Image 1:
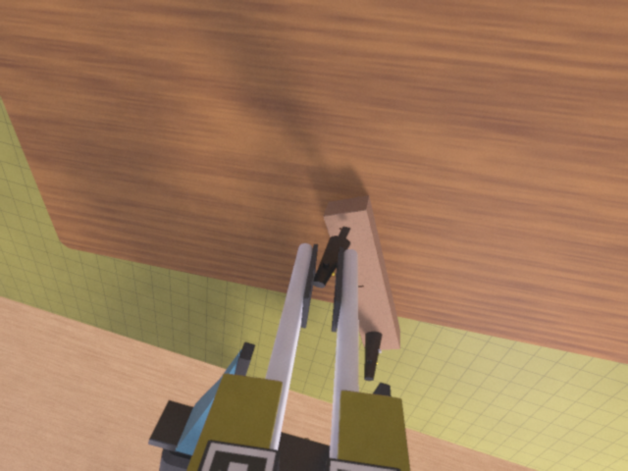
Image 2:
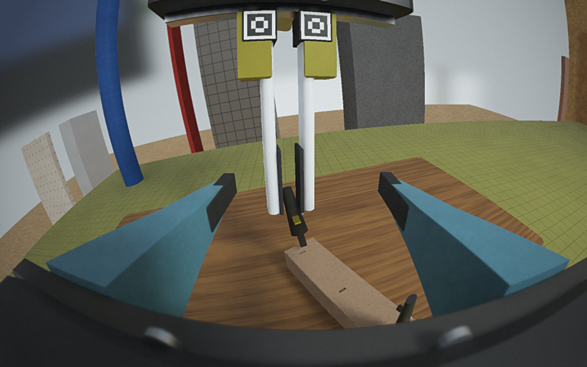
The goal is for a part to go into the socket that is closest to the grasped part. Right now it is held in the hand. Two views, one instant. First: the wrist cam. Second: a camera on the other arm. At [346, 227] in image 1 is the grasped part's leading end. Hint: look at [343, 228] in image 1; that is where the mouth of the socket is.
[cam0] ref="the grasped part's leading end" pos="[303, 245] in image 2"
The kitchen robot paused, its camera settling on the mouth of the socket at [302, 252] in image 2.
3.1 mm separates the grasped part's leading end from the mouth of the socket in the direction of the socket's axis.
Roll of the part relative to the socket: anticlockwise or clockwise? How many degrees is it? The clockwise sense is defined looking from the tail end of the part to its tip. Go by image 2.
Unclear from this view: probably between 39 degrees clockwise and 7 degrees clockwise. A closer look or another angle would help.
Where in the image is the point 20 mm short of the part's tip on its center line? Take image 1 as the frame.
[336, 248]
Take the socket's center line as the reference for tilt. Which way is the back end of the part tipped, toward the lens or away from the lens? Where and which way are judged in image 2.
Toward the lens
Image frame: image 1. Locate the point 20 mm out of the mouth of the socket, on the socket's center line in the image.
[337, 249]
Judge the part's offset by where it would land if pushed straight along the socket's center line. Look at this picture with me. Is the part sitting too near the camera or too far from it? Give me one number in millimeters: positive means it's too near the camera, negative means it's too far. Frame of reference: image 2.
-3.0 mm
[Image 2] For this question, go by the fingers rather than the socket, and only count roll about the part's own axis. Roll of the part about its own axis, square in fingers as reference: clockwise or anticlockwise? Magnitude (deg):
Unclear from this view: somewhere between 12 degrees clockwise and 21 degrees anticlockwise. I'd look again from closer, or from another side.
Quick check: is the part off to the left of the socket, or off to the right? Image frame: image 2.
It's off to the right.
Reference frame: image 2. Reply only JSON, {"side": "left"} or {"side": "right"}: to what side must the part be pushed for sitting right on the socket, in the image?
{"side": "left"}
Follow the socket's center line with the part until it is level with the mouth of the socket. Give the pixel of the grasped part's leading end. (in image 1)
[347, 224]
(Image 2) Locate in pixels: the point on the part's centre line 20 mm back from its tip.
[297, 224]
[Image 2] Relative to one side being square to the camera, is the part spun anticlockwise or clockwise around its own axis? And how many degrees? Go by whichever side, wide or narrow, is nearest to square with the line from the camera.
Unclear from this view: probably between 38 degrees clockwise and 12 degrees anticlockwise. I'd look again from closer, or from another side.
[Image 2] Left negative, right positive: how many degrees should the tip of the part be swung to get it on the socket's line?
-6°
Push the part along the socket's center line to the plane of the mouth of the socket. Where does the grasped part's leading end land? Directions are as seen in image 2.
[304, 249]
